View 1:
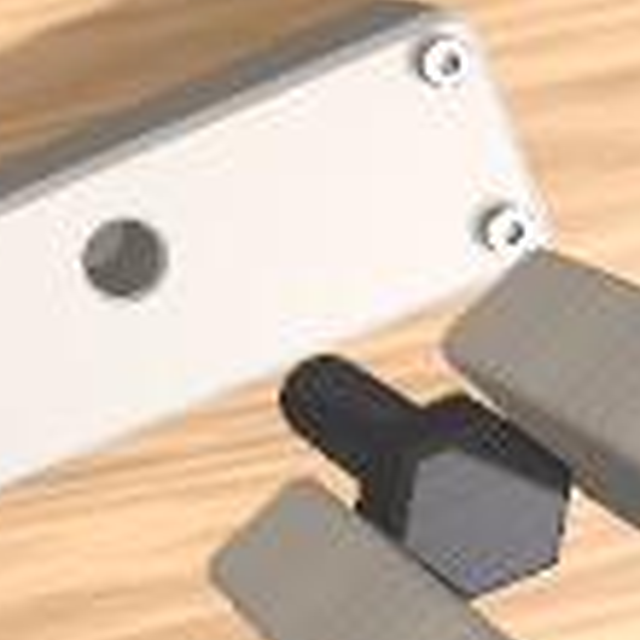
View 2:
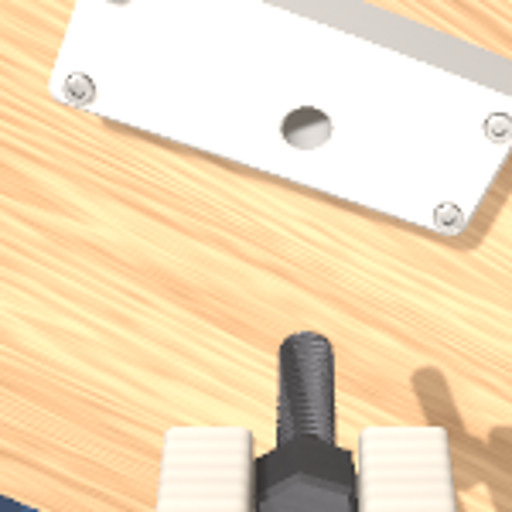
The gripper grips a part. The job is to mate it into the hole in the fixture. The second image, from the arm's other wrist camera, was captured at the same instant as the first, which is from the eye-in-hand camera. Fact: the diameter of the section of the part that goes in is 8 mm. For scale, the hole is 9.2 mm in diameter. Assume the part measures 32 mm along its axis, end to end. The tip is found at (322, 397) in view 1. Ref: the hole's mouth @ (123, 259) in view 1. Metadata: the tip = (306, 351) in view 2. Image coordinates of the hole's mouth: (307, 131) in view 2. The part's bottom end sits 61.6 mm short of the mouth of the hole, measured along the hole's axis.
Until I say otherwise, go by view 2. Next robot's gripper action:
It's lined up and straight, so slide it straight in.
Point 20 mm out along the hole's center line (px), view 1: (176, 296)
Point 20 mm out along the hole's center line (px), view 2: (307, 191)
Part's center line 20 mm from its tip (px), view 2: (306, 451)
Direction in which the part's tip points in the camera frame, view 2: [0.01, -0.61, 0.79]
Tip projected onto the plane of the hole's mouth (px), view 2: (306, 131)
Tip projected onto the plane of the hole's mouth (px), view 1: (124, 258)
